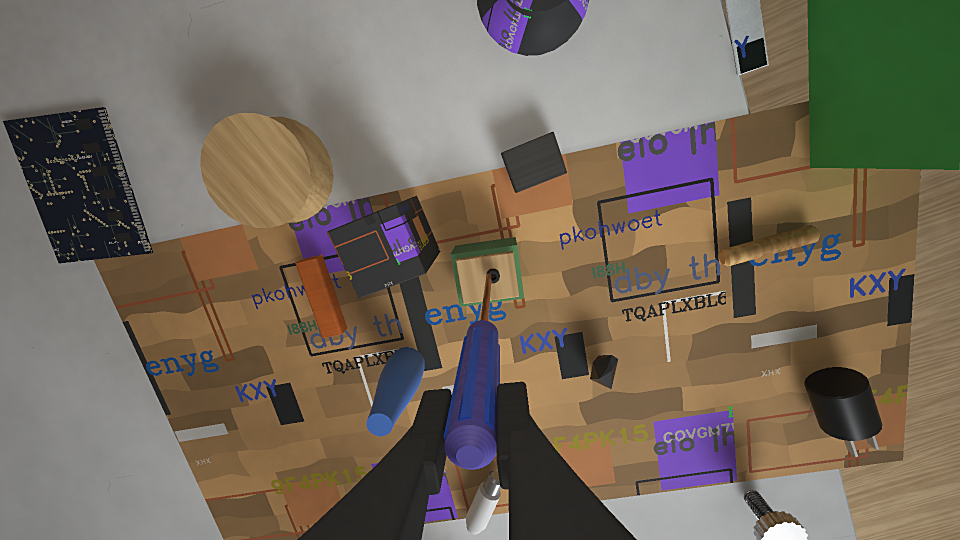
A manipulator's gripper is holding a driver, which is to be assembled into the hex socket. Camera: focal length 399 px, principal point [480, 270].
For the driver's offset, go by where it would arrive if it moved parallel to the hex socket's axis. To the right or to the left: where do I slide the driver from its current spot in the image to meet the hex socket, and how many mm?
To the right, 2.2 mm
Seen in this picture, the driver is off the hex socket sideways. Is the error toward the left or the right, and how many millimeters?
Toward the left, 2.2 mm
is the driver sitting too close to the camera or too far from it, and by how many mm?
too close to the camera, 1.2 mm
